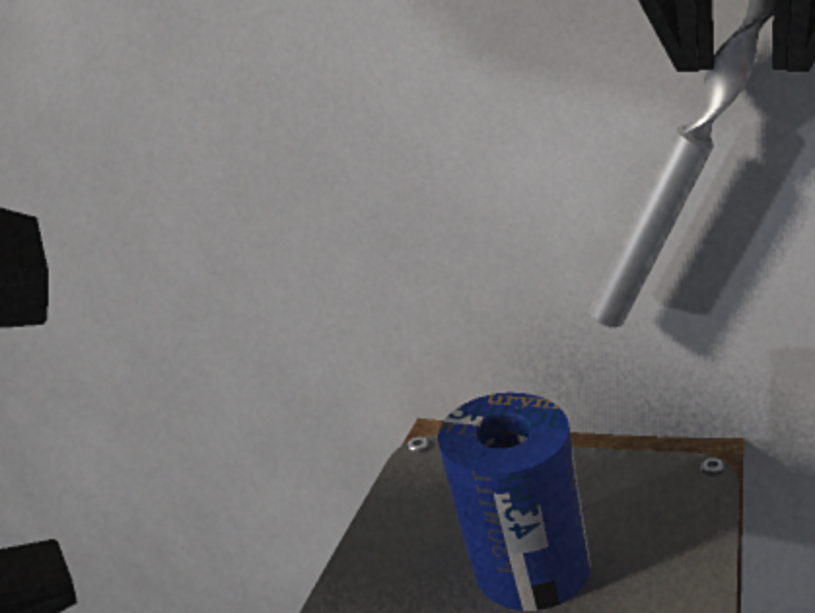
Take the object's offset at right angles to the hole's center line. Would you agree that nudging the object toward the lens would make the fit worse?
No

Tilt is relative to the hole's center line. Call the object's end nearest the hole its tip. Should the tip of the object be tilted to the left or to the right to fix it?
The tip should be tilted to the right.

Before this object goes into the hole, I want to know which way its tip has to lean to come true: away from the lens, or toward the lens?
Toward the lens

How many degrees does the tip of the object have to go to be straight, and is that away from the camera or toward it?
8°, toward the camera

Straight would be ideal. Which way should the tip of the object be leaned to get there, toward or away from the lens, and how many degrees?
Toward the lens, 8°

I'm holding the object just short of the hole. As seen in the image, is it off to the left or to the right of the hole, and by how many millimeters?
To the right, 20 mm

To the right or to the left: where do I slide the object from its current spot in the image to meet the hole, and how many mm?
To the left, 20 mm
